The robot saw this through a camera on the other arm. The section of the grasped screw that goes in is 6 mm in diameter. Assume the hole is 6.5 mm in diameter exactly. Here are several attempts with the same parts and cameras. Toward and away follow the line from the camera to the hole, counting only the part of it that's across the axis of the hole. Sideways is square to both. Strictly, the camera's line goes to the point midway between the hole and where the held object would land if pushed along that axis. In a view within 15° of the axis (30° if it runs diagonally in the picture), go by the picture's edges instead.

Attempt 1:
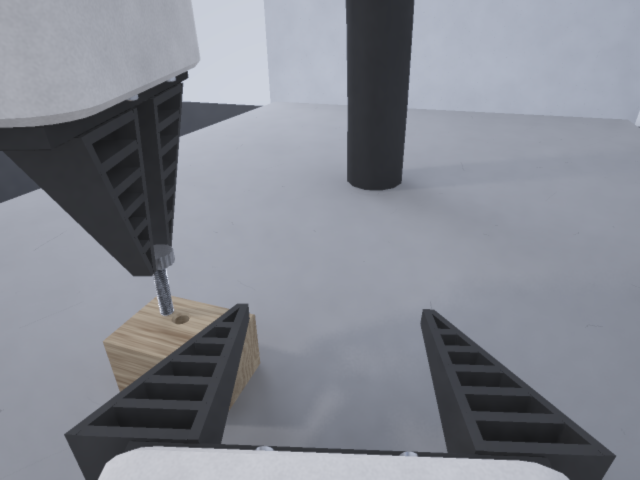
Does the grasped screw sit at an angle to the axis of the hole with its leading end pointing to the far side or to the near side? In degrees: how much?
Near side, 2 deg
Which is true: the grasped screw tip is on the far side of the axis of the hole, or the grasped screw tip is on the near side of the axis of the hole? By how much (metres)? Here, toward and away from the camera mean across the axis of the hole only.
Far side, 0.0068 m

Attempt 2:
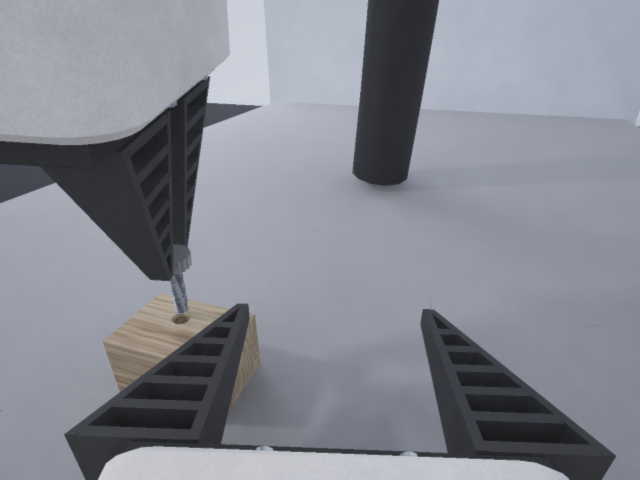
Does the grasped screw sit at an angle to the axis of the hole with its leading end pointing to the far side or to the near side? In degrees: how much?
Far side, 7 deg
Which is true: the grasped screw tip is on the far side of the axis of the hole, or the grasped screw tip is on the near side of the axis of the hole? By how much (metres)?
Far side, 0.0020 m

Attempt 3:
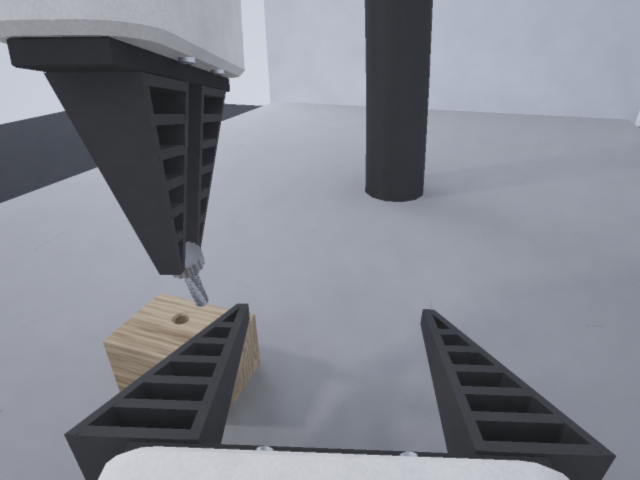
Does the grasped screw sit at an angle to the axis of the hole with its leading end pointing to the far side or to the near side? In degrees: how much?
Far side, 18 deg

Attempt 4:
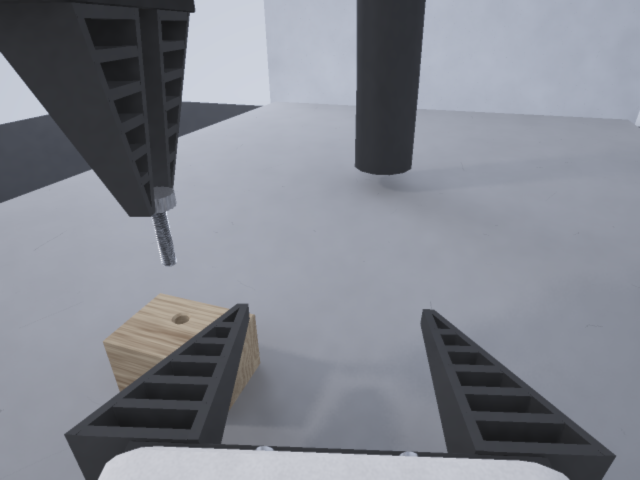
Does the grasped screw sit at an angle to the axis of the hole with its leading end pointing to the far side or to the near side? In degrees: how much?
0 deg
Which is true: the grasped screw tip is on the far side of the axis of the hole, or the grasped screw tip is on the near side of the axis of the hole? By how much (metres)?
0.0000 m

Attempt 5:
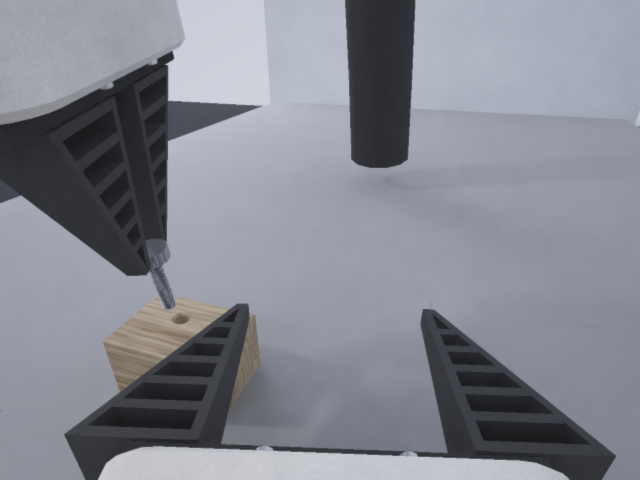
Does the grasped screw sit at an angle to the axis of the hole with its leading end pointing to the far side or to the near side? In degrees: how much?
Far side, 4 deg
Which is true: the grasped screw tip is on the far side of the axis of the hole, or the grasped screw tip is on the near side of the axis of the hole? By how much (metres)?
Far side, 0.0029 m

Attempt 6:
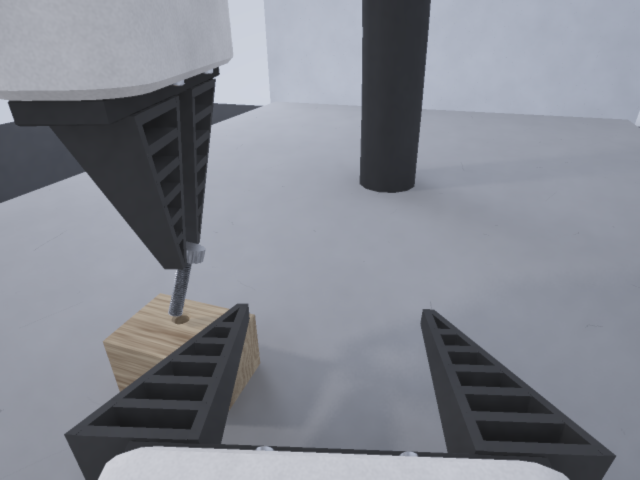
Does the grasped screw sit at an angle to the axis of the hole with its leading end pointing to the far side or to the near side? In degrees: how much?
Near side, 10 deg
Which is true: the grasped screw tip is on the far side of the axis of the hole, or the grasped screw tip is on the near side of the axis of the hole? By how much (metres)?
Near side, 0.0027 m

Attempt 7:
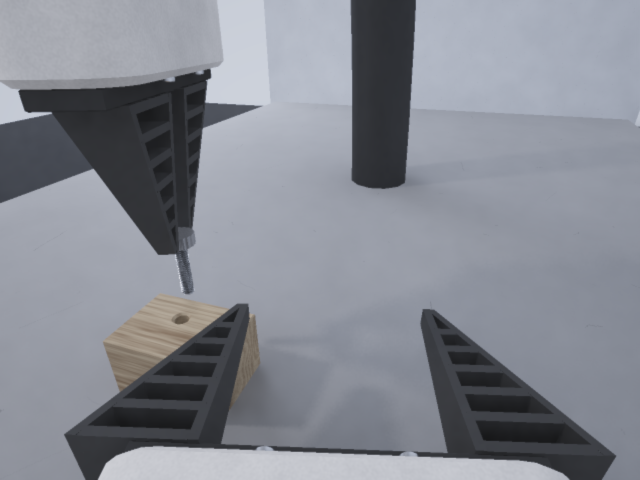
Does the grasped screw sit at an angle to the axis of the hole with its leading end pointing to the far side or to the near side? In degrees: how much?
Near side, 2 deg
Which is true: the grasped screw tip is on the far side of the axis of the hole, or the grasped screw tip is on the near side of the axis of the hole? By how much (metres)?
Far side, 0.0167 m
